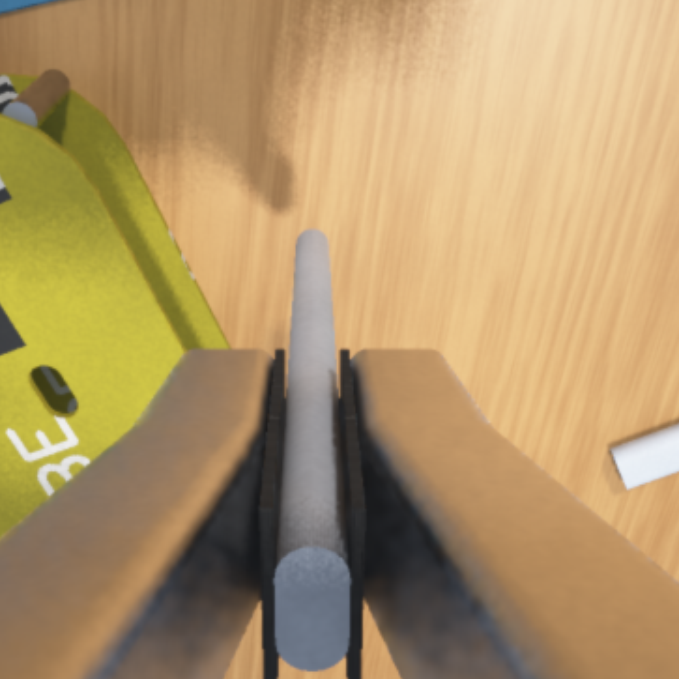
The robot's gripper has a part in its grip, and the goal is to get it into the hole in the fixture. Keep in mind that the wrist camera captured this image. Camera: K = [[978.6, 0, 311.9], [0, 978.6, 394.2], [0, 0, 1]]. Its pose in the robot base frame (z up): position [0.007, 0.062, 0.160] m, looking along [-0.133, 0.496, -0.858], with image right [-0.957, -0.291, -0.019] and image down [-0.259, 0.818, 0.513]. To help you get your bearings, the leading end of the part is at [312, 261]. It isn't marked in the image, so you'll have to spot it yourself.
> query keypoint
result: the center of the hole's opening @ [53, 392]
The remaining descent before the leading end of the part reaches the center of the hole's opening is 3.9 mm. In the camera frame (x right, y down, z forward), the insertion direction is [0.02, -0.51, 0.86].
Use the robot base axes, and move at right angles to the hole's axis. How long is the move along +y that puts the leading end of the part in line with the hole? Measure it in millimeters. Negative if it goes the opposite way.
36.4
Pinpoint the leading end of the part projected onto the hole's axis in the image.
[47, 405]
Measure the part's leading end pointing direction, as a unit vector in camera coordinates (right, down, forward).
[0.00, -0.38, 0.92]
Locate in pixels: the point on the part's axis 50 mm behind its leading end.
[312, 391]
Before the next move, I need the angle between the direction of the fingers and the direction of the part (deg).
0 degrees
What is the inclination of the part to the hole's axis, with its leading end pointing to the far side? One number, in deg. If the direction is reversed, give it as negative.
8
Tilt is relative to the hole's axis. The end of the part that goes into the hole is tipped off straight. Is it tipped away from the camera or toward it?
away
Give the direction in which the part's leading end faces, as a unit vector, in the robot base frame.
[-0.02, 0.14, -0.99]
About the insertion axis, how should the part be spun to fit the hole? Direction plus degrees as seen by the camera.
CCW 23°
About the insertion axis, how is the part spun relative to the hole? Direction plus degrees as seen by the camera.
CW 23°
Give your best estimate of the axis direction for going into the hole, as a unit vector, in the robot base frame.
[0.00, 0.00, -1.00]
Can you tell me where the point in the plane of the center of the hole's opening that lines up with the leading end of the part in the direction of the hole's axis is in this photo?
[312, 250]
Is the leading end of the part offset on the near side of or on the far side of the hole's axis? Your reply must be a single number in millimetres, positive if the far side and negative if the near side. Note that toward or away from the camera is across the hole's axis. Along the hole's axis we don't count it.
-37.6
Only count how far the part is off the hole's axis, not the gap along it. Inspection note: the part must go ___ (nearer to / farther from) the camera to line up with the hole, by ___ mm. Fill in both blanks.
Farther from, 37.6 mm
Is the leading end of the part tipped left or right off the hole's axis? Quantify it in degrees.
Right, 2 degrees
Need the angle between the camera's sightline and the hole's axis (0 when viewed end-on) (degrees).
34 degrees
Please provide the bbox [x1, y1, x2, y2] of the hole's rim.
[28, 366, 77, 418]
